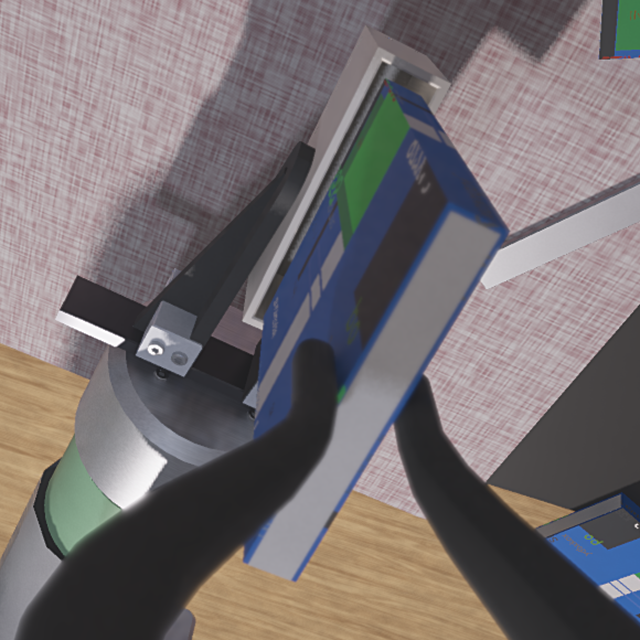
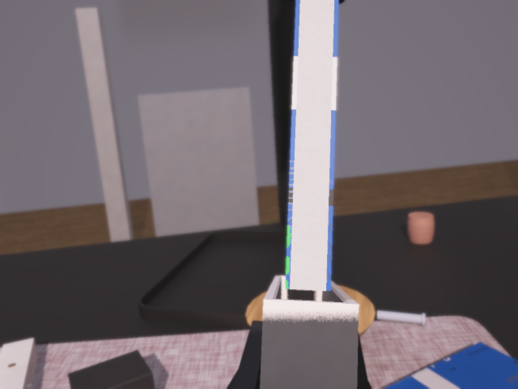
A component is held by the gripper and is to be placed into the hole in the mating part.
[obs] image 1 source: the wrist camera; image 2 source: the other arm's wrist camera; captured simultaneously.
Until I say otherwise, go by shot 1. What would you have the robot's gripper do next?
It's lined up and straight, so slide it straight in.
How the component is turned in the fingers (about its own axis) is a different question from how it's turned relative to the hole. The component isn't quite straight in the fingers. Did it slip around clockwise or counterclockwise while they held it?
It slipped around clockwise, 6 degrees.
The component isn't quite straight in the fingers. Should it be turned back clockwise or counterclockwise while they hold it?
It should be turned back counterclockwise, 6 degrees.
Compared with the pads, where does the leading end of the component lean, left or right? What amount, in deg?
0°
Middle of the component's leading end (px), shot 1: (338, 212)
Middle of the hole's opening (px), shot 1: (340, 209)
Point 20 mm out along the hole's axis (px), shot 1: (344, 235)
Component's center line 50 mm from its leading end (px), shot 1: (348, 289)
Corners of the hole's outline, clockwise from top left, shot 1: (382, 60), (437, 88), (303, 338), (253, 317)
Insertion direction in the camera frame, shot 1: [0.00, -0.43, 0.90]
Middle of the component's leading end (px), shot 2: (303, 278)
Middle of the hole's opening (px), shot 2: (305, 285)
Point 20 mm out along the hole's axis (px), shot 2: (307, 216)
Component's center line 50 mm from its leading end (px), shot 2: (309, 110)
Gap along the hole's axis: 2.0 mm
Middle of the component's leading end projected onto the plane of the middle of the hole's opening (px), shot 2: (303, 285)
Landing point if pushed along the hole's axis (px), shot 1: (337, 210)
